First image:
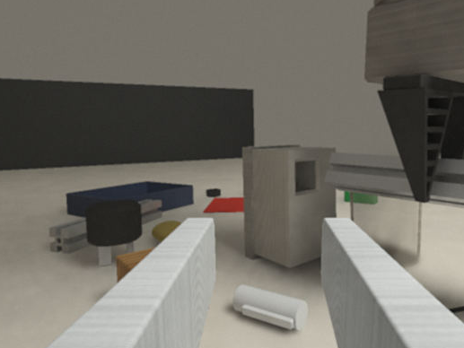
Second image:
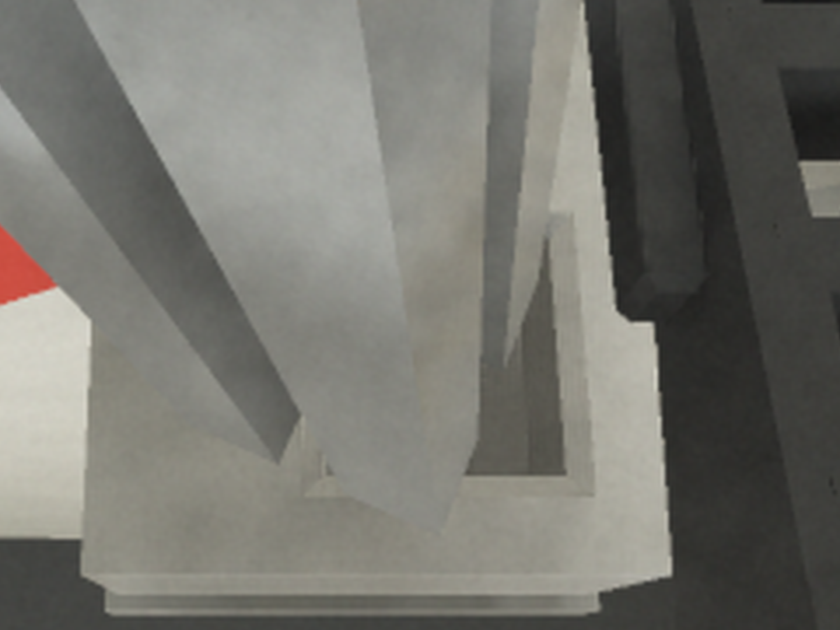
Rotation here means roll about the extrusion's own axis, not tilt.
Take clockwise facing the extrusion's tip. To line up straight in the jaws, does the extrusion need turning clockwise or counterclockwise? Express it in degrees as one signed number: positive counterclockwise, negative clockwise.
-24
